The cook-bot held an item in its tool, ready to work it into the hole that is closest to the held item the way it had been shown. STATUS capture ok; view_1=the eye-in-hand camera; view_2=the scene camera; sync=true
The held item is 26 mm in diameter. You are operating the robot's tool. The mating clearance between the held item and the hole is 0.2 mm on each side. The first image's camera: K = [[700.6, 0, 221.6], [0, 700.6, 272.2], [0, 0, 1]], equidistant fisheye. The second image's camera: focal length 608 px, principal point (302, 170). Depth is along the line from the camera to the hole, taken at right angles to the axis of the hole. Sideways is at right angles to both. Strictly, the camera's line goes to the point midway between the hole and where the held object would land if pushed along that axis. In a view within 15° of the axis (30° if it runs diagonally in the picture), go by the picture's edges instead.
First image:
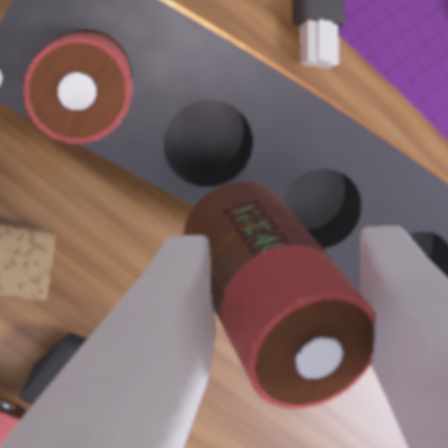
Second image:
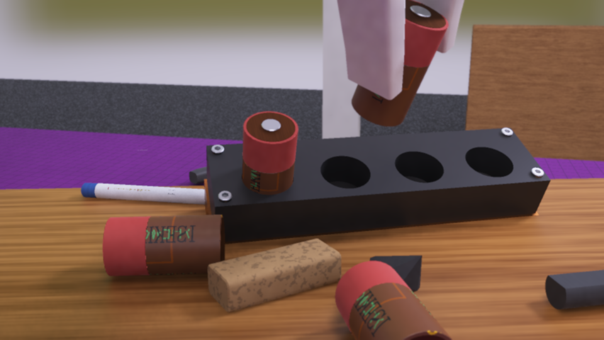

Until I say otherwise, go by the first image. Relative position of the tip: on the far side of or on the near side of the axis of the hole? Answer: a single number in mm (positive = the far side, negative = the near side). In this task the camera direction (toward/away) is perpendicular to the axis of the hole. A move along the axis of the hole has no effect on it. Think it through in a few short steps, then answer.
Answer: The first image: tip at (235, 231), hole at (208, 144)
The second image: tip at (377, 110), hole at (345, 171)
Let g be the gap along the axis, d the offset away from the first image's camera, and s the offset to the right in the first image
s ≈ -3.4 mm
In the first image it looks 21.4 mm out along the axis: 0.25 g + 0.97 d + 0.03 s = 21.4
In the second image it looks 30.9 mm out along the axis: 0.77 g - 0.14 d + 0.62 s = 30.9
Solving: g = 44.8 mm, d = 10.6 mm
Answer: +10.6
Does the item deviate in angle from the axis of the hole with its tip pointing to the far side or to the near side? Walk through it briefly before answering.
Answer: Tip at (235, 231)
50 mm back along its center line: (317, 355)
If it were straight, that would be at (278, 329)
The difference has a component of 42.2 px to the far side
At about 4.79 px/mm, that's 42.2 / 4.79 = 8.8 mm
Its rear end leans asin(8.8 / 50) = 10° that way, so its tip points to the near side
Answer: near side
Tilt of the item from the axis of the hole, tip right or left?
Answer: left
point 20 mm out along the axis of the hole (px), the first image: (217, 160)
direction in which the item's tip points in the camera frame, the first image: [-0.28, -0.49, 0.82]
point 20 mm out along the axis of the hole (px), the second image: (350, 141)
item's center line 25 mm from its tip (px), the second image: (397, 64)
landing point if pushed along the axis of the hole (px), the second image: (363, 181)
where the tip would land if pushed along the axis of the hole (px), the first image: (213, 180)
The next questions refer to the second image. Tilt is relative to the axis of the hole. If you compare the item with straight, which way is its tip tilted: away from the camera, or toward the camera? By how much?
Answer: Toward the camera, 3 degrees
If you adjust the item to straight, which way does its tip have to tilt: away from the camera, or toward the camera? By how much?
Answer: Away from the camera, 3 degrees
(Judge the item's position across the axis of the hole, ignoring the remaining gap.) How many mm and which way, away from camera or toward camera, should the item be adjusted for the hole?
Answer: 5.5 mm away from the camera.
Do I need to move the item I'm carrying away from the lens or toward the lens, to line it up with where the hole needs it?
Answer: I need to move it away from the lens.
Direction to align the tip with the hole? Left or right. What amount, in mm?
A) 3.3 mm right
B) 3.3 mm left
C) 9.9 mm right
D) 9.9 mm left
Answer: D
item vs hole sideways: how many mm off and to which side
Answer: 9.9 mm, right
